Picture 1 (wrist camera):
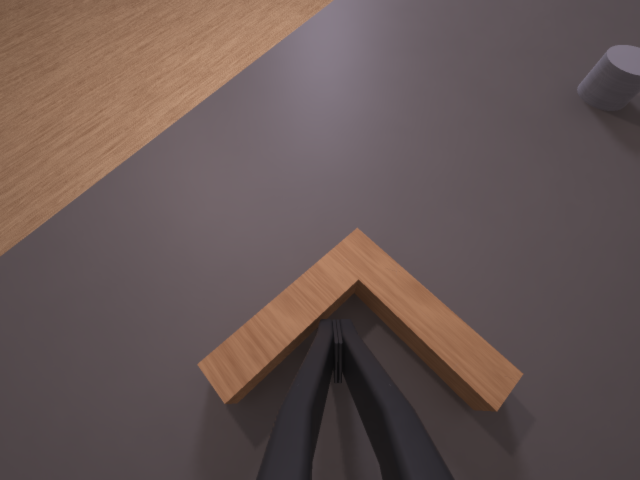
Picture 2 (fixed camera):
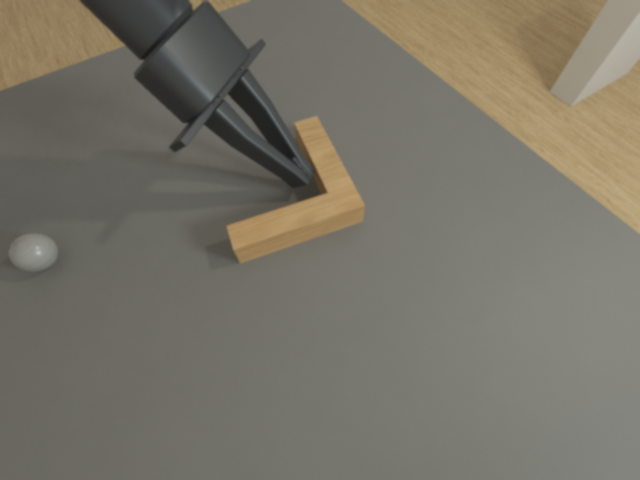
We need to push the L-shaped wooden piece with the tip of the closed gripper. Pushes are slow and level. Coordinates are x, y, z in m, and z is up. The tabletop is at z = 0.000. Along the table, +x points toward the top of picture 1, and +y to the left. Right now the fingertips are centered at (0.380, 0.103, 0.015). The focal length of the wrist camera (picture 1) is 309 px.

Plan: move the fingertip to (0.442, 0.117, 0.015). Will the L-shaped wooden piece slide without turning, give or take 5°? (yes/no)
no

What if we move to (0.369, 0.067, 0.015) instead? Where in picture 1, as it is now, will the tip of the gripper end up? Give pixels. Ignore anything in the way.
(399, 356)

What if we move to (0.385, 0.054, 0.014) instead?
(417, 329)

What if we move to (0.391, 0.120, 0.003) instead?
(308, 323)
